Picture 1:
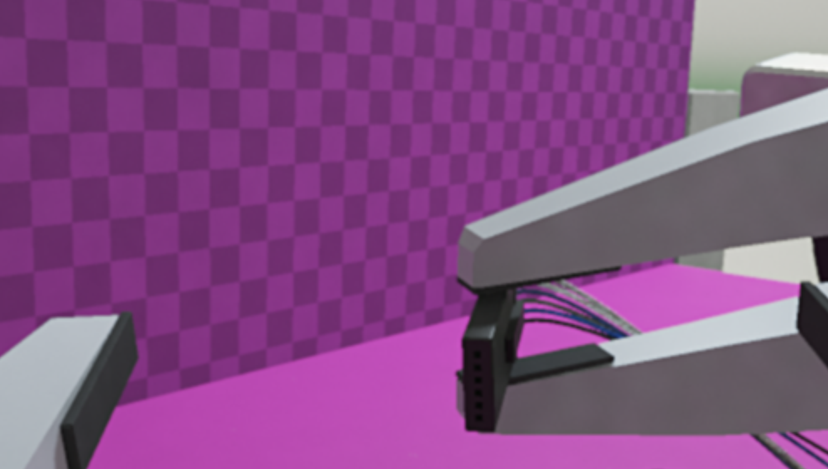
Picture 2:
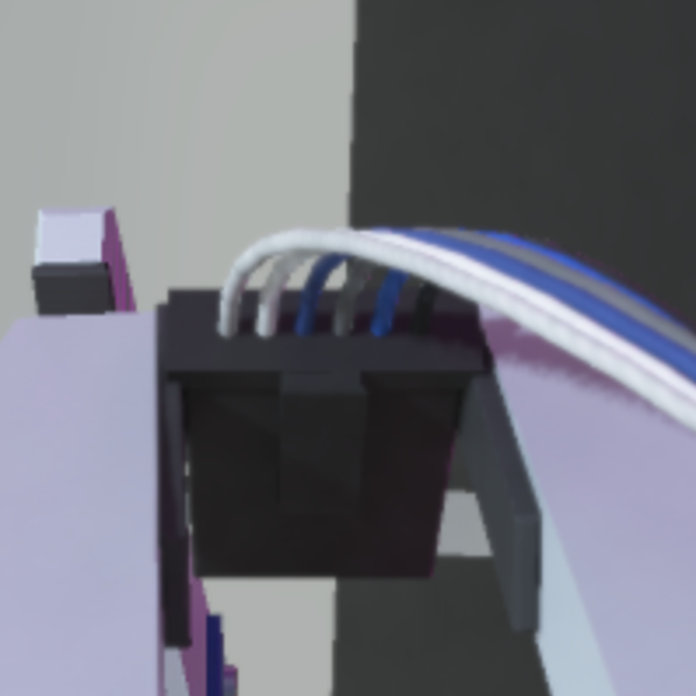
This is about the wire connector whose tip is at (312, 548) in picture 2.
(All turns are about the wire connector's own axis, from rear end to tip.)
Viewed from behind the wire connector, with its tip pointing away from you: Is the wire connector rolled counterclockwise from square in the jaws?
no
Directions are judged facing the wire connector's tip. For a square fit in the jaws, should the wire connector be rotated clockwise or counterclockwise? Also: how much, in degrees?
2.9° clockwise
